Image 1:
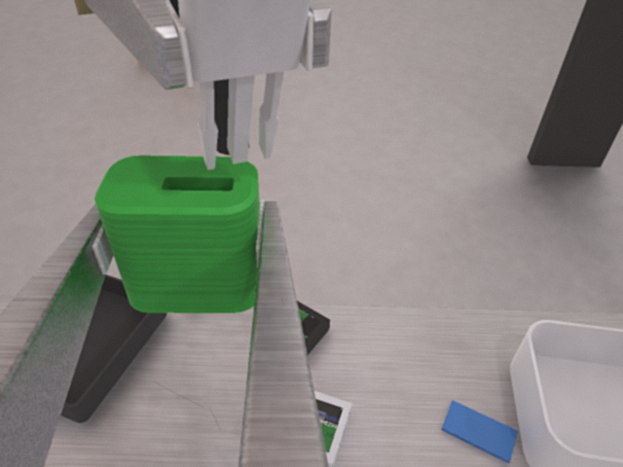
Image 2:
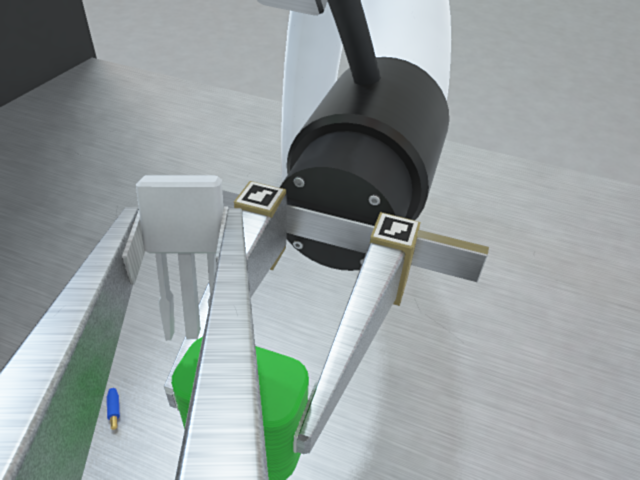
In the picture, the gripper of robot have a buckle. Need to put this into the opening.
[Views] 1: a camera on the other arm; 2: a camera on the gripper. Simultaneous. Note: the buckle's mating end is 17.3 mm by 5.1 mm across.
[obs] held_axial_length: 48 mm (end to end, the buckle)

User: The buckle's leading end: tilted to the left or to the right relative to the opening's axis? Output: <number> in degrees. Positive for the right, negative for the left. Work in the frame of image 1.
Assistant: -4
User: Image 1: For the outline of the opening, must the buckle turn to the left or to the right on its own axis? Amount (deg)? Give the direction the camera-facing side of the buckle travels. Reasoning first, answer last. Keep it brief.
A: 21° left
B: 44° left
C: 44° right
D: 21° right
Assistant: Across its leading end, its midline runs from (204, 161) to (268, 149)
Matched to the opening, that would run from (204, 151) to (269, 159)
So it's rolled about 21° to the right
Answer: A
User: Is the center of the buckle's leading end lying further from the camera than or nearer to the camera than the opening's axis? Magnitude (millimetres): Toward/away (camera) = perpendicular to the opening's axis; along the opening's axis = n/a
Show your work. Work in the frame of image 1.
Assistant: Image 1: leading end at (237, 155), opening at (198, 183)
Image 2: leading end at (193, 335), opening at (227, 365)
Let g be the gap along the axis, d the offset away from image 1's camera, and s the offset to the right in image 1
s ≈ 10.2 mm
In image 1 it looks 5.5 mm out along the axis: 0.81 g + 0.59 d - 0.03 s = 5.5
In image 2 it looks 10.4 mm out along the axis: 0.56 g - 0.76 d + 0.32 s = 10.4
Solving: g = 9.1 mm, d = -2.7 mm
Answer: nearer, 2.7 mm
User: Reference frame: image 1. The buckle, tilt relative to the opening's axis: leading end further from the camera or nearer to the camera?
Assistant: further
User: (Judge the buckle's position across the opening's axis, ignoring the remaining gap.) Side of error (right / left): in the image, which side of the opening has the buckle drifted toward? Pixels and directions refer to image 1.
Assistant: Right
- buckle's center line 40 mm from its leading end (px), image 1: (245, 10)
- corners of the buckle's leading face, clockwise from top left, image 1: (202, 152), (265, 141), (271, 157), (207, 170)
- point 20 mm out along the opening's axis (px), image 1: (187, 112)
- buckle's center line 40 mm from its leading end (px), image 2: (182, 208)
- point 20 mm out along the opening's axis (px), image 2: (221, 324)
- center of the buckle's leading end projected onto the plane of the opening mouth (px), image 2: (197, 353)
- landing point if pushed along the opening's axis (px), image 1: (239, 186)
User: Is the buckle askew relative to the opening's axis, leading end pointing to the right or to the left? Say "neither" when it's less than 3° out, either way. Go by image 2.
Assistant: left
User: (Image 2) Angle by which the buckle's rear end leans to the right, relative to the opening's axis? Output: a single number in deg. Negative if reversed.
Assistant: 4
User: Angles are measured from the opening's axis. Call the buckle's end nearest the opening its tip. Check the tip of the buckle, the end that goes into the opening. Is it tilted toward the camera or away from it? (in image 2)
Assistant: Toward the camera
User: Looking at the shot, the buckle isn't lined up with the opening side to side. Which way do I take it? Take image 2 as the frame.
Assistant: Right
